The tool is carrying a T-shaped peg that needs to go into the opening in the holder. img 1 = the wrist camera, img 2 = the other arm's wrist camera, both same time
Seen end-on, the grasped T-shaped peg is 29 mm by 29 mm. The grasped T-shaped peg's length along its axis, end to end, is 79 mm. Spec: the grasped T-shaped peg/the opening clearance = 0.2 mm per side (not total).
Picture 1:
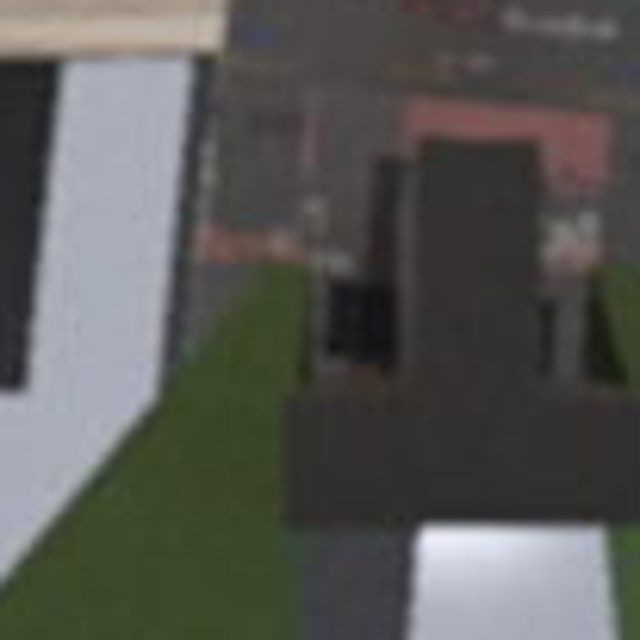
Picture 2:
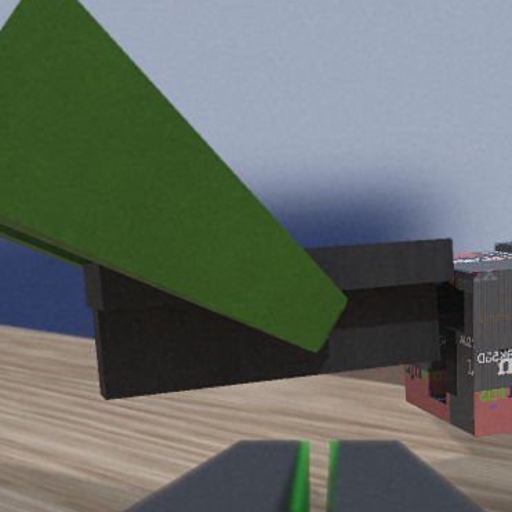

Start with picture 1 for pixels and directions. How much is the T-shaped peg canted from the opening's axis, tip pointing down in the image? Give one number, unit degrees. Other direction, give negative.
0
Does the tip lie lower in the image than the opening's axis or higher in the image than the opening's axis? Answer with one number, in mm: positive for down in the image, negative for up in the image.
10.9
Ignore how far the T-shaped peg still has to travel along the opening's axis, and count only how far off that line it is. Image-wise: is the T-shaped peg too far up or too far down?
Too far down
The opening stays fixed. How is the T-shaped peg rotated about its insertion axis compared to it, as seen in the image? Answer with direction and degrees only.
counterclockwise 6 degrees
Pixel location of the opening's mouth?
x=448, y=251
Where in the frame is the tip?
x=437, y=337
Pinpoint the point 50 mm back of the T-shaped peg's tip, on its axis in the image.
x=458, y=335
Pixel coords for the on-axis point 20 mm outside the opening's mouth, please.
x=456, y=241
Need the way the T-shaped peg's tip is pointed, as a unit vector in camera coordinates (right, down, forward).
[0.00, 0.09, 1.00]
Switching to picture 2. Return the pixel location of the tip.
x=428, y=299
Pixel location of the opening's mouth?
x=436, y=342
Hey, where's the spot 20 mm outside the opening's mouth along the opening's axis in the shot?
x=361, y=351
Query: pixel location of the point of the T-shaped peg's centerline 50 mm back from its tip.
x=229, y=318
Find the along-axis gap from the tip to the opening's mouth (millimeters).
2.2 mm
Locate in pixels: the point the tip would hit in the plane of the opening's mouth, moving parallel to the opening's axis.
x=436, y=299
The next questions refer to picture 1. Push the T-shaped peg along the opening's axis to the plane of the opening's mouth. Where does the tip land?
x=436, y=337
